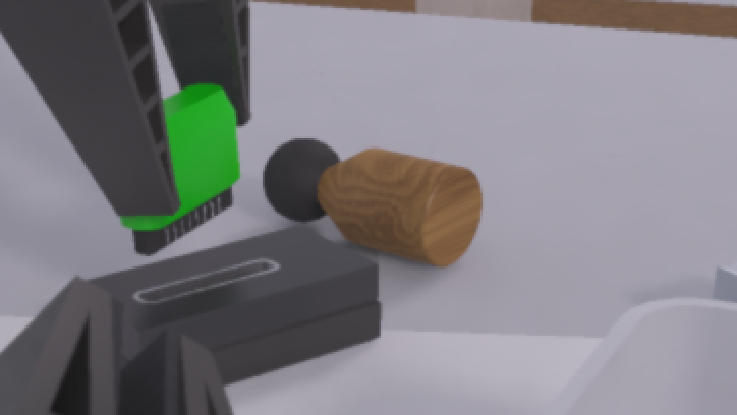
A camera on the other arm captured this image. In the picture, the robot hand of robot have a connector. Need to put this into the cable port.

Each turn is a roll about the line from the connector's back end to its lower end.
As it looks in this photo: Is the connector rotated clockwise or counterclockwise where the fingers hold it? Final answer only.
clockwise
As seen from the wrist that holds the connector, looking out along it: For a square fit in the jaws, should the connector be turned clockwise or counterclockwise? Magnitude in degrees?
12° counterclockwise
